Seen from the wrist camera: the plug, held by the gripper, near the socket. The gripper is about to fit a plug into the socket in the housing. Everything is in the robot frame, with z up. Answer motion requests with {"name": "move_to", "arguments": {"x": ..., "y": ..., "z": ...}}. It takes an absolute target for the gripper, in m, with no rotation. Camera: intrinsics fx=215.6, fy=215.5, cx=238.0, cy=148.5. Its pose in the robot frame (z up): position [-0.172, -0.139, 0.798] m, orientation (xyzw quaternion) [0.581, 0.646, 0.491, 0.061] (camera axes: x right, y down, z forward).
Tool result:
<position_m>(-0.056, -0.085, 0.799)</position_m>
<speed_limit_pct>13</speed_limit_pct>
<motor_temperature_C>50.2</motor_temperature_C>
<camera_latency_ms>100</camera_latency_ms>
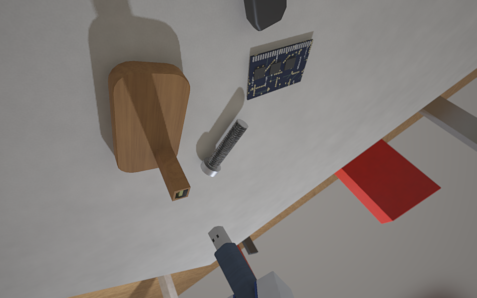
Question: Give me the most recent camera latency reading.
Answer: 100 ms

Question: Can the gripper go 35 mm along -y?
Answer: {"name": "move_to", "arguments": {"x": -0.056, "y": -0.120, "z": 0.799}}
